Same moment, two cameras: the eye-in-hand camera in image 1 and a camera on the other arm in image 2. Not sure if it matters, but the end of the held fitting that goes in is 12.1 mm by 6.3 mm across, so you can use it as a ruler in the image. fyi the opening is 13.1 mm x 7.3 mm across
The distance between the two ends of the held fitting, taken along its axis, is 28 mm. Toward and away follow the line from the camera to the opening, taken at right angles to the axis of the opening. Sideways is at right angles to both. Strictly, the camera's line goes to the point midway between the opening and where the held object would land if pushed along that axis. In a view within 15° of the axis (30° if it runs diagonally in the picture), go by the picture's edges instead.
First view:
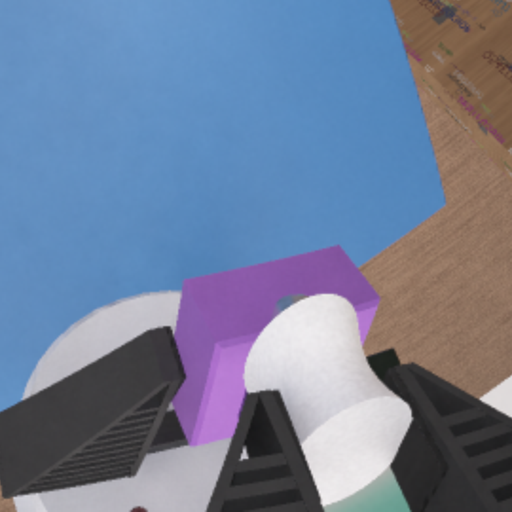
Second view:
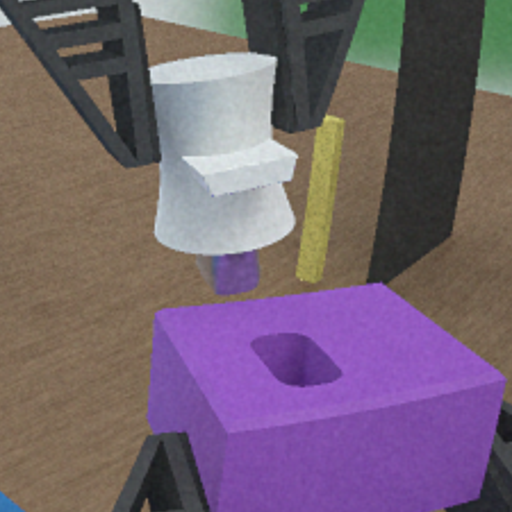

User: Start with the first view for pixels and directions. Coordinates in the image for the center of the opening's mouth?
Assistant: (260, 397)

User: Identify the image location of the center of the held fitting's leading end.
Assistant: (286, 320)

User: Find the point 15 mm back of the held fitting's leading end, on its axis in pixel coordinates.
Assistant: (317, 389)

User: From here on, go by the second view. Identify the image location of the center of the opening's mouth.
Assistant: (294, 358)

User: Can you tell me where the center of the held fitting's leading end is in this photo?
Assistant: (228, 279)

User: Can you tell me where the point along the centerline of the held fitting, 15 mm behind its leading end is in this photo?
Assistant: (217, 167)

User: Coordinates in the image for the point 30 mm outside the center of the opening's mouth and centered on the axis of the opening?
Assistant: (315, 81)

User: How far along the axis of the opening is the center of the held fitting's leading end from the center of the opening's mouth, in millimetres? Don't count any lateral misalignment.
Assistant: 1.3 mm

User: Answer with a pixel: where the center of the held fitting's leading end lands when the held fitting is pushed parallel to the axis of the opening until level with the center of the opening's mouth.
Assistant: (228, 288)

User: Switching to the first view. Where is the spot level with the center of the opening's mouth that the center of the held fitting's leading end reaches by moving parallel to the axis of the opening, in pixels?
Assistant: (282, 315)

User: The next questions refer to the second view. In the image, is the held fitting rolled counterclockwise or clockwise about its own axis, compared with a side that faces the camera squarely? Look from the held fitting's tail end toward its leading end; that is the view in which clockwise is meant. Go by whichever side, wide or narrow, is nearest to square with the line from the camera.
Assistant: Counterclockwise

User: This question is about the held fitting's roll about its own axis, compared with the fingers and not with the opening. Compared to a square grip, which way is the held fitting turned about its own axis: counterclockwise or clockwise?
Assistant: Clockwise

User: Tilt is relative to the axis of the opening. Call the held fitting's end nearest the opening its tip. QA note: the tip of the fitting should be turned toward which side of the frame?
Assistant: Left

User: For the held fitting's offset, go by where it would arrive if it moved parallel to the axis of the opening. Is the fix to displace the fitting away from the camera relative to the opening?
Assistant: No

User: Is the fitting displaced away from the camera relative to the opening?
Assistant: Yes

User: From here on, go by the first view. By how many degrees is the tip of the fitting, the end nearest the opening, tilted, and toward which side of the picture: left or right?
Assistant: 5° to the right

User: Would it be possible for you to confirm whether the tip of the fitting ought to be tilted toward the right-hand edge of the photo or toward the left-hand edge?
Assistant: It ought to be tilted toward the left-hand edge.
